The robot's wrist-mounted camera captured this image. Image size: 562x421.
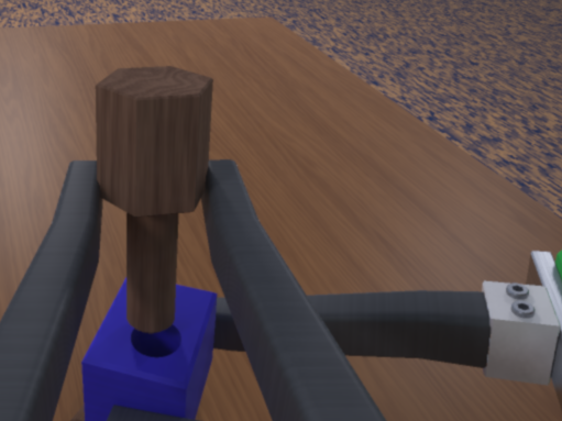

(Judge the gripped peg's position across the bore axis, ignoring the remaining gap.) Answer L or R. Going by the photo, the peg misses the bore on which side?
L
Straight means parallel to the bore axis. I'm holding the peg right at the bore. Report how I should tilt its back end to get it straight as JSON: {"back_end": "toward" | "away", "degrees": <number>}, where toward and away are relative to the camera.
{"back_end": "toward", "degrees": 6}
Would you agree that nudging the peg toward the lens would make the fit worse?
No
